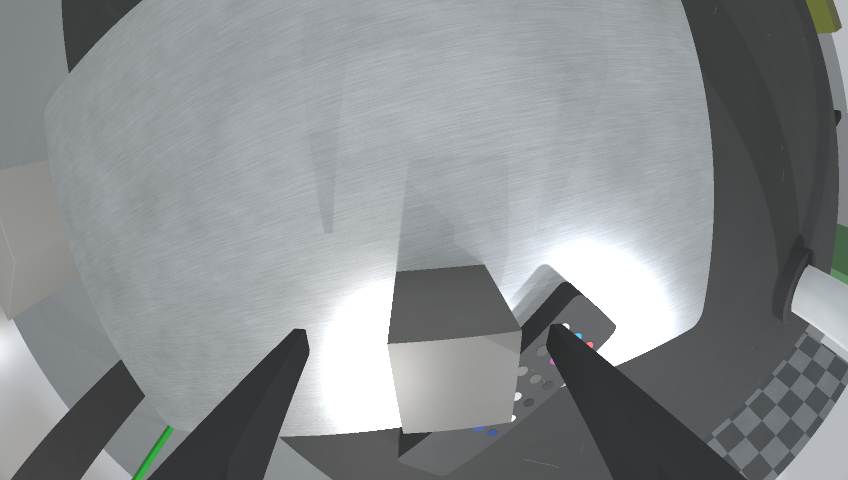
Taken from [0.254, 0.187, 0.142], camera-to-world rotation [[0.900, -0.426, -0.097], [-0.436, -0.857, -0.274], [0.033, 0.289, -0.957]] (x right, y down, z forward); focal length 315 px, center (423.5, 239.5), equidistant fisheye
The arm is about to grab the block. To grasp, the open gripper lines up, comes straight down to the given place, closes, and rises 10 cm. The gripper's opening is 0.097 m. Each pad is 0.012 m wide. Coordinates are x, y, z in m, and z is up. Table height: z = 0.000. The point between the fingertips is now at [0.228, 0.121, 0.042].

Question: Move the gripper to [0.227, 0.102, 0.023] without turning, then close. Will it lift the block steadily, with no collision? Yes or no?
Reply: Yes

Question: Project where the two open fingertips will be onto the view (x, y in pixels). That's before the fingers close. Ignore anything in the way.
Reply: [341, 347] and [542, 341]

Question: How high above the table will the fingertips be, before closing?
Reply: 0.023 m

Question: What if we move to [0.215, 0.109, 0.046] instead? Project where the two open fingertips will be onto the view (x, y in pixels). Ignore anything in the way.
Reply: [297, 374] and [529, 371]

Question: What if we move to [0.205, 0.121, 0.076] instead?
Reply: [236, 409] and [522, 418]

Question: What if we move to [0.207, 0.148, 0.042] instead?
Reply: [234, 303] and [479, 307]
